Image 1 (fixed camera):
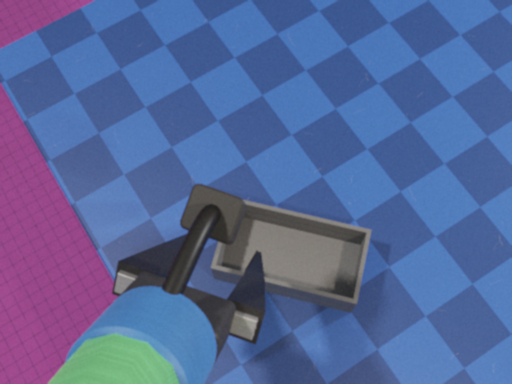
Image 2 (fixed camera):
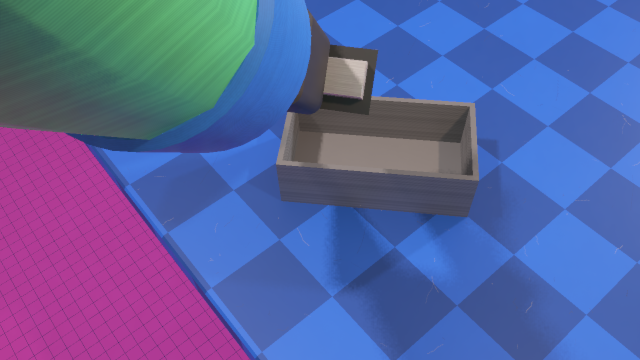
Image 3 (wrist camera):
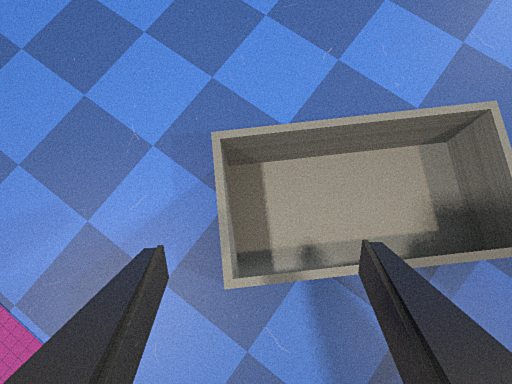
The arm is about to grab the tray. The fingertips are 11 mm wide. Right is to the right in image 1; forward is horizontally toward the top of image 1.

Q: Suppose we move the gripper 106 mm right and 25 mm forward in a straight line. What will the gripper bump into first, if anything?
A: Nothing
